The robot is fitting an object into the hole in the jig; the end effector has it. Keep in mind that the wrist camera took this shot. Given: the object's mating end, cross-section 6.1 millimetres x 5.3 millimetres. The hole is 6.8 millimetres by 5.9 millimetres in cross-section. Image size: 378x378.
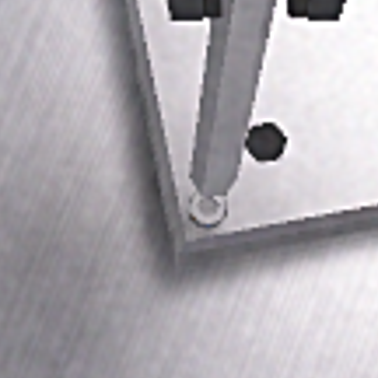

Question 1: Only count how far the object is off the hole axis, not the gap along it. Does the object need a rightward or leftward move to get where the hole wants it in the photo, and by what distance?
Rightward, 5.4 mm
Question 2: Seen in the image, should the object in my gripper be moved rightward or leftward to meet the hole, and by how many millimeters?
Rightward, 5.4 mm
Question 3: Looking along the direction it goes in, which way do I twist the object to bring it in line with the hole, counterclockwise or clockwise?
Twist it 11° counterclockwise.
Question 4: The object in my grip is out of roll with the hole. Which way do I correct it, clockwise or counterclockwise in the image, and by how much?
Counterclockwise, by 11°.
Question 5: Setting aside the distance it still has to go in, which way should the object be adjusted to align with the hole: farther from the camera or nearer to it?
Farther
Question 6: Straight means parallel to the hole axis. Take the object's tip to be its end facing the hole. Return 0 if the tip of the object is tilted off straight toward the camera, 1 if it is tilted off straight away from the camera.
0
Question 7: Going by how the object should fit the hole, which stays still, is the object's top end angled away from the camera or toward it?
The top end is angled 10 degrees away from the camera.
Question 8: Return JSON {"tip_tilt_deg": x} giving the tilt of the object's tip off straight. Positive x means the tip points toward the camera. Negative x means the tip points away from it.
{"tip_tilt_deg": 10}
